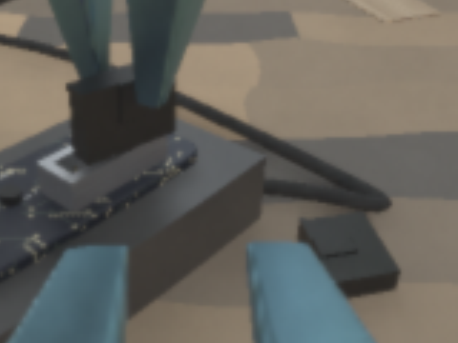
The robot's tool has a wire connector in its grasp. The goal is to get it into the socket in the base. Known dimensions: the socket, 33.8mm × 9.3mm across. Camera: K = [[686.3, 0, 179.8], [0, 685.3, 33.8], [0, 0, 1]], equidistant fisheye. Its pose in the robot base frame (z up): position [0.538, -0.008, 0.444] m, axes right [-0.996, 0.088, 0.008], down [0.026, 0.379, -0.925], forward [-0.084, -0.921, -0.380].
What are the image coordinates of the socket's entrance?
(103, 146)
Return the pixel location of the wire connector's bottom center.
(125, 143)
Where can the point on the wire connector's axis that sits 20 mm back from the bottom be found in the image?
(123, 85)
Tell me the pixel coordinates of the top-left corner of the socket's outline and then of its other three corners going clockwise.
(52, 162), (131, 121), (151, 131), (72, 174)
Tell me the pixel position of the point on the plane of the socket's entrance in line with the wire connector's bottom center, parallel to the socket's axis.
(125, 145)
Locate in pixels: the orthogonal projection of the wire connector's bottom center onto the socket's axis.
(103, 144)
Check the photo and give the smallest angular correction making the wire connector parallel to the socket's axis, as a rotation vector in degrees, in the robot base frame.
[0, 0, 0]
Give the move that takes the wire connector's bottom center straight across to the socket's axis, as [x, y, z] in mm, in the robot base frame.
[6.8, 0.3, 0.0]
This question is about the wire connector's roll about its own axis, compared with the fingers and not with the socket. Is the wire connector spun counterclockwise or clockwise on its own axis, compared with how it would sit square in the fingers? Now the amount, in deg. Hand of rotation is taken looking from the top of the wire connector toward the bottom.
Clockwise, 20 degrees
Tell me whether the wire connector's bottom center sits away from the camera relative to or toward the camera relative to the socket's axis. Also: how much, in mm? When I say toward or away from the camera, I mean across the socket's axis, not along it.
Away, 0.1 mm
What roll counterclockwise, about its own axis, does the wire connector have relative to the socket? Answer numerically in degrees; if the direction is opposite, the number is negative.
-10
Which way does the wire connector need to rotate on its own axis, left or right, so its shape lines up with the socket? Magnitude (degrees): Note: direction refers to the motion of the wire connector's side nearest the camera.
Right, 10 degrees
